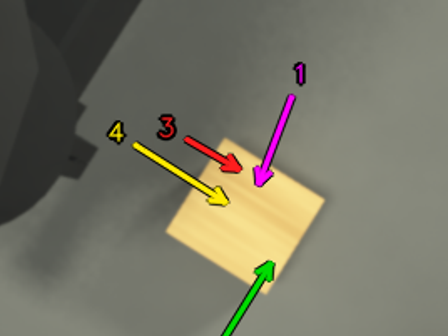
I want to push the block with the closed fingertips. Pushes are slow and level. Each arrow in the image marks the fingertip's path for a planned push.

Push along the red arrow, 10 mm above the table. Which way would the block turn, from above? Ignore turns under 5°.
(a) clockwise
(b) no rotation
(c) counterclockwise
a
